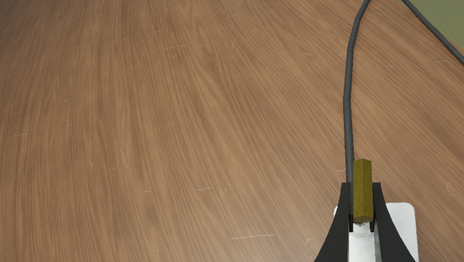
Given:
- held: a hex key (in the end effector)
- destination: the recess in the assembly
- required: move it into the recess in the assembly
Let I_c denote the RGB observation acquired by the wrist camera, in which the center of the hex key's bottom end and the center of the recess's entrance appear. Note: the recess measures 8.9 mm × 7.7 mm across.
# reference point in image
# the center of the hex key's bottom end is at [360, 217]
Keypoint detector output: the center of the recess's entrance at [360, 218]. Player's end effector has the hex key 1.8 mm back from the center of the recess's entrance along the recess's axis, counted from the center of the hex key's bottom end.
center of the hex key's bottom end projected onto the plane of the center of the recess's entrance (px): [359, 219]
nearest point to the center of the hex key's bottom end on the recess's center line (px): [360, 217]
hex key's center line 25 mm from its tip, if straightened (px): [360, 201]
